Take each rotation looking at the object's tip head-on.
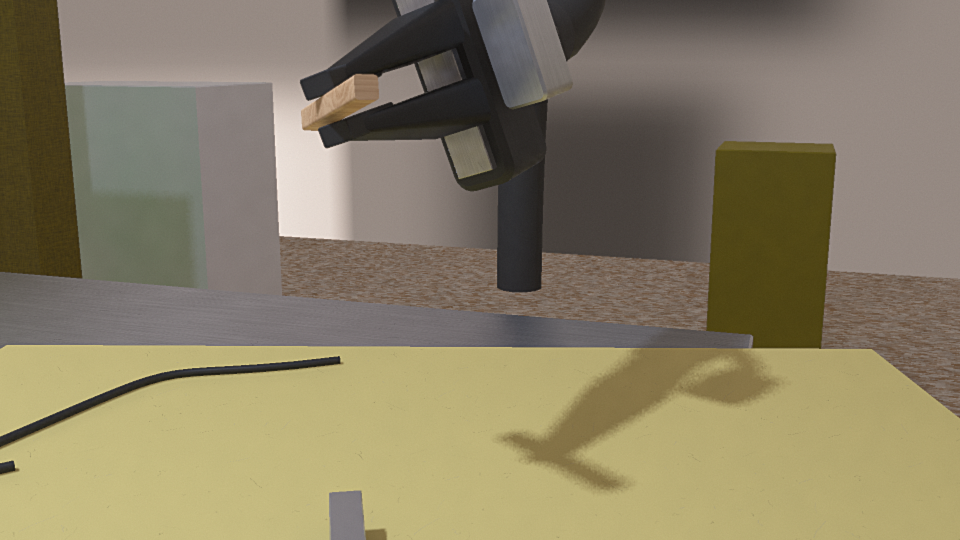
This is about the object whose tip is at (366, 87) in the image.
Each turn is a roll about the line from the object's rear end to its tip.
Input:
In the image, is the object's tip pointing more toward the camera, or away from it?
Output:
Toward

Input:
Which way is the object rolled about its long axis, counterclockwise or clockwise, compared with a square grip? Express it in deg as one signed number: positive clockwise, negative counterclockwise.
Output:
+19.5

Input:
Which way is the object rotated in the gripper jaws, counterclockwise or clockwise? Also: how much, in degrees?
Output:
Clockwise, 19.5 degrees
